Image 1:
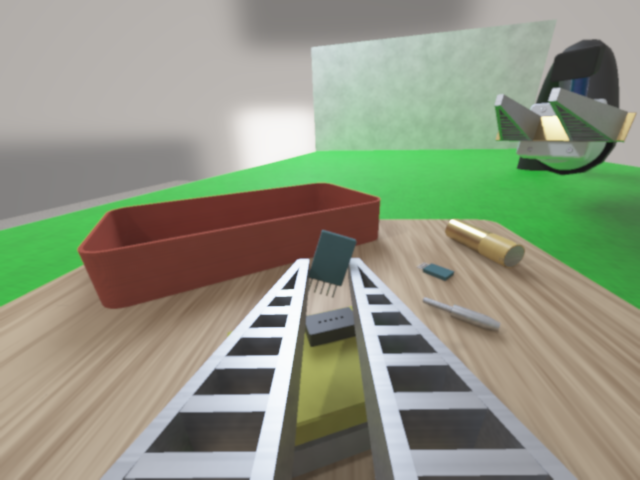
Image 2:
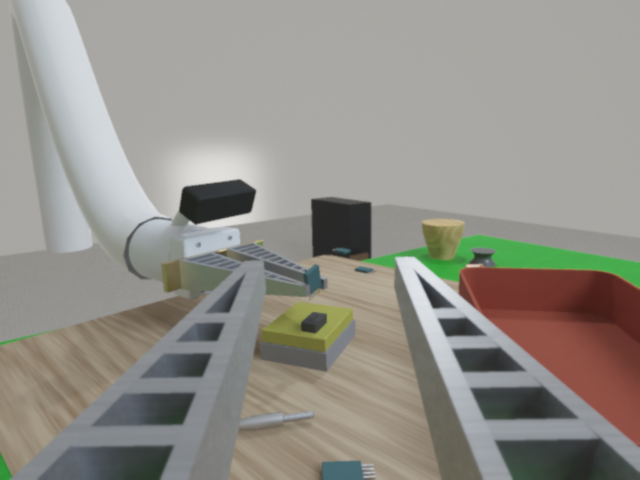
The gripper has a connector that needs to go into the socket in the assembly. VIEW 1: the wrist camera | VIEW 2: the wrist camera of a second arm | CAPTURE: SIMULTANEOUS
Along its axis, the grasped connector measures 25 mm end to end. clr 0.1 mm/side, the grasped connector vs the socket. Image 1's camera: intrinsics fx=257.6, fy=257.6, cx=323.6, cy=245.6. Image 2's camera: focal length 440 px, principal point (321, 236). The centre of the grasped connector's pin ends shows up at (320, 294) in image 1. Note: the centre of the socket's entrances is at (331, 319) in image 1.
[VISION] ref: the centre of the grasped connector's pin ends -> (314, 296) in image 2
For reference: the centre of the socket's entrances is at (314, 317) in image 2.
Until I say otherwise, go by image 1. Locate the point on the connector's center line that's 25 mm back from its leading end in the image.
(339, 236)

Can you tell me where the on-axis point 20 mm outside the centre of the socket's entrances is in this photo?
(330, 280)

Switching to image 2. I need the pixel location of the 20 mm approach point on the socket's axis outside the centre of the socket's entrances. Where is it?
(313, 292)

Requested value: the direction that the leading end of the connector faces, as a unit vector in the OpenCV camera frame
[0.09, 0.84, 0.53]

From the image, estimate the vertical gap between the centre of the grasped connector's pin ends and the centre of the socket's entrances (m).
0.0152 m

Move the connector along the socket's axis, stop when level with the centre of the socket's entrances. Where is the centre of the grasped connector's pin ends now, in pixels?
(315, 315)

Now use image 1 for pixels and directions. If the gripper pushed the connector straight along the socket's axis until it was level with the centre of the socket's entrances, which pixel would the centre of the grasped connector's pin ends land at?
(321, 323)

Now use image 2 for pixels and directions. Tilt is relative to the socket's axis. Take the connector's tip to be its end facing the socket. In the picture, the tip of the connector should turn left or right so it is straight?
left

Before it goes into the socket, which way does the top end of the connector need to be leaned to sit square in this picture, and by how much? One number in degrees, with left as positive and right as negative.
-4.3°

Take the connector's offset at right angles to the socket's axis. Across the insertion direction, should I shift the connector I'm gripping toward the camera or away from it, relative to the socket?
I should shift it toward the camera.

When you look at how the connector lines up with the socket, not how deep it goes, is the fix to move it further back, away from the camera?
No

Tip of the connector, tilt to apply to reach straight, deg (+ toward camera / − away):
20.4°

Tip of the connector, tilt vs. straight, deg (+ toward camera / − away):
-20.4°

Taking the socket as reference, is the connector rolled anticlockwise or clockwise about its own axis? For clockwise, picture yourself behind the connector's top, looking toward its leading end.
Clockwise

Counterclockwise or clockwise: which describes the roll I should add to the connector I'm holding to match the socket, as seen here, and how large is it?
Counterclockwise, 17.0°.
